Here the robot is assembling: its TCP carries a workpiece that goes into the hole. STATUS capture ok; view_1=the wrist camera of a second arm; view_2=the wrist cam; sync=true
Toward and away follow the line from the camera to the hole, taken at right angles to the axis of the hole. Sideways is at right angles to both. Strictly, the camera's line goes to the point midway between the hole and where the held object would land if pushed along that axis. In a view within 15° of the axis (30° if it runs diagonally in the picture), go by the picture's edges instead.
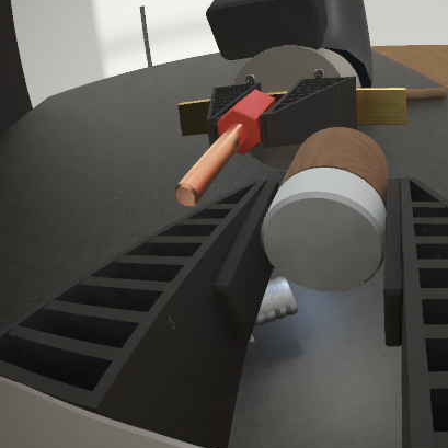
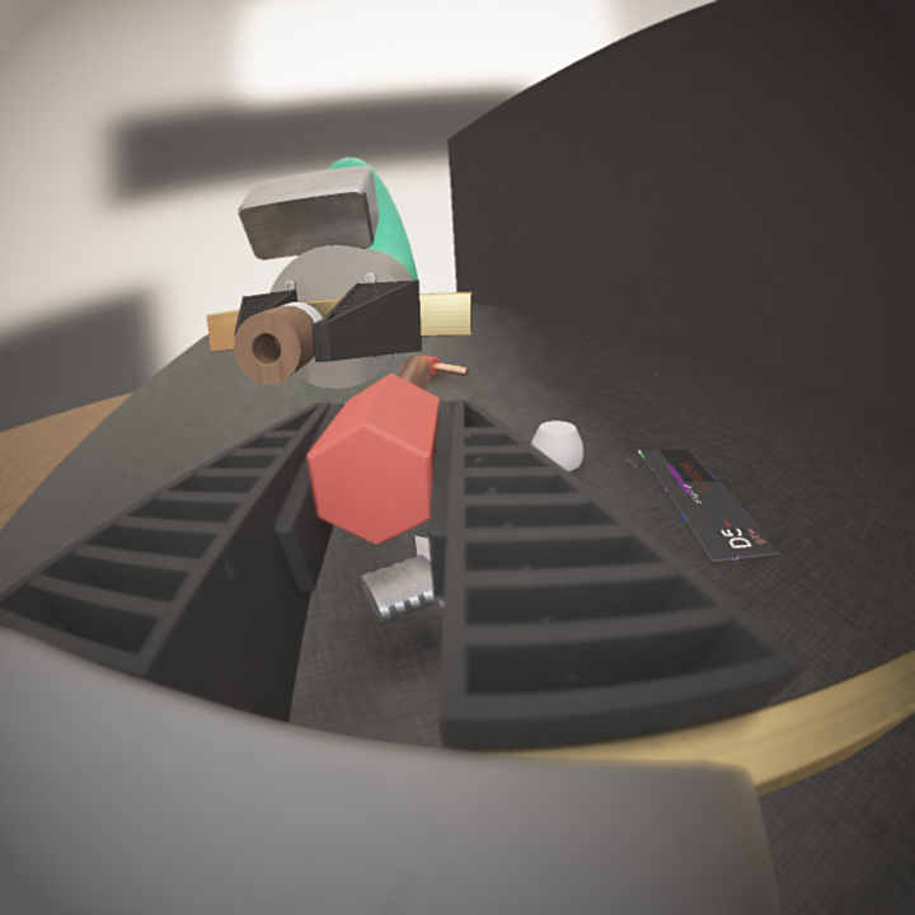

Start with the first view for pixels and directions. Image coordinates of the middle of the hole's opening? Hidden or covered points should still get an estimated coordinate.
(340, 171)

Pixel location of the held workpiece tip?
(185, 196)

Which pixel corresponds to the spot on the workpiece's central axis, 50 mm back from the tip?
(248, 121)

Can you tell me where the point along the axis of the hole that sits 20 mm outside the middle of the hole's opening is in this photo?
(350, 135)

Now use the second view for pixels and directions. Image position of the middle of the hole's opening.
(266, 349)

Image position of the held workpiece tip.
(416, 368)

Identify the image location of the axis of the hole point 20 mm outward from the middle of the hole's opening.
(232, 368)

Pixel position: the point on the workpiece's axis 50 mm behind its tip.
(385, 447)

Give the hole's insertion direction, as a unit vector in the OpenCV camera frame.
[0.00, -0.43, 0.90]

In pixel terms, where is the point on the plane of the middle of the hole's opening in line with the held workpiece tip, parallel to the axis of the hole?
(417, 366)

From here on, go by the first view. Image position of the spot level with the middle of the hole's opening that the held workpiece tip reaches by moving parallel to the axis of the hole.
(180, 202)

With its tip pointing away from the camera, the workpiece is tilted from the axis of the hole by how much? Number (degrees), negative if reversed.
1

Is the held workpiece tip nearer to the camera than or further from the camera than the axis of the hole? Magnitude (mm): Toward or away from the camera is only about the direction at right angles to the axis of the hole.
further, 31 mm

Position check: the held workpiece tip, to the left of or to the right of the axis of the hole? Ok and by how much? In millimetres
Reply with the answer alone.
left, 28 mm
